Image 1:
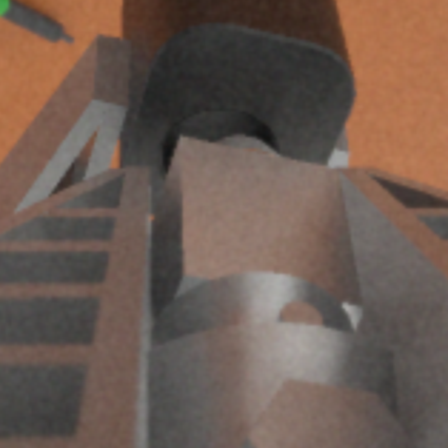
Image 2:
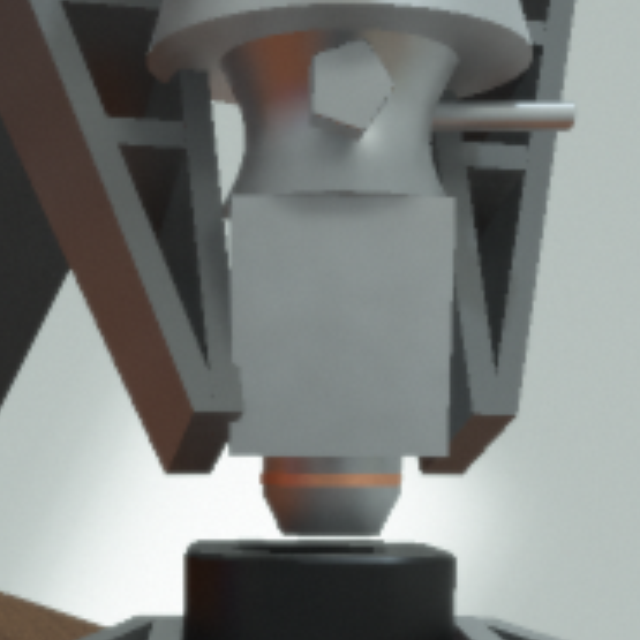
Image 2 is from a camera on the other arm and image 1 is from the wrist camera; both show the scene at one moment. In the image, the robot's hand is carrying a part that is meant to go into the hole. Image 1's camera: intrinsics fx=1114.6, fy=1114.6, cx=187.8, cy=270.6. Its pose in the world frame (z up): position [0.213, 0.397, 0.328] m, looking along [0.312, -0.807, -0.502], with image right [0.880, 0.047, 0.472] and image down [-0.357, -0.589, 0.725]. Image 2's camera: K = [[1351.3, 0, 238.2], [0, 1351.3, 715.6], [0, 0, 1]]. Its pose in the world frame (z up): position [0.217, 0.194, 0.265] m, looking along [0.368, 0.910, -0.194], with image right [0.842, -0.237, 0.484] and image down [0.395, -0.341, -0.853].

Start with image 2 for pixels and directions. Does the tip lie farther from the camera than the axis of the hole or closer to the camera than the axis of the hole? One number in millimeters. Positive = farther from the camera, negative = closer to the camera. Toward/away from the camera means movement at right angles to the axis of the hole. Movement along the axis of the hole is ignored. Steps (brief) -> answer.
Image 2: tip at [330, 534], hole at [307, 548]
Image 1: tip at [237, 166], hole at [218, 158]
Let g be the gap along the axis, d the offset away from image 2's camera, and s the offset to the right in image 2
s ≈ 1.9 mm
In image 2 it looks 1.2 mm out along the axis: 1.0 g + 0.06 d = 1.2
In image 1 it looks 1.0 mm out along the axis: 0.62 g - 0.71 d + 0.33 s = 1.0
Solving: g = 1.2 mm, d = 0.5 mm
Answer: 0.5
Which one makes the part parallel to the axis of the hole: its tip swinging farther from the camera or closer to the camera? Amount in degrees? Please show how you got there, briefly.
If it were straight, the part would be seen about 87° from end-on
It's seen about 87° from end-on
Its tail end leans 87 - 87 = 0°
Answer: 0 degrees
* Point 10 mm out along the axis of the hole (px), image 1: [223, 218]
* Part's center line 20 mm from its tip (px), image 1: [247, 295]
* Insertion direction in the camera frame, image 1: [-0.03, -0.70, 0.72]
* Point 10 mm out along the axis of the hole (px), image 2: [309, 430]
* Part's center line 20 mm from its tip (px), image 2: [334, 294]
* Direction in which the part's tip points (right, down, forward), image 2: [0.00, 0.98, 0.19]
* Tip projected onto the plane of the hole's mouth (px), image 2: [329, 548]
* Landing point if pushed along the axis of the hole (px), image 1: [236, 159]
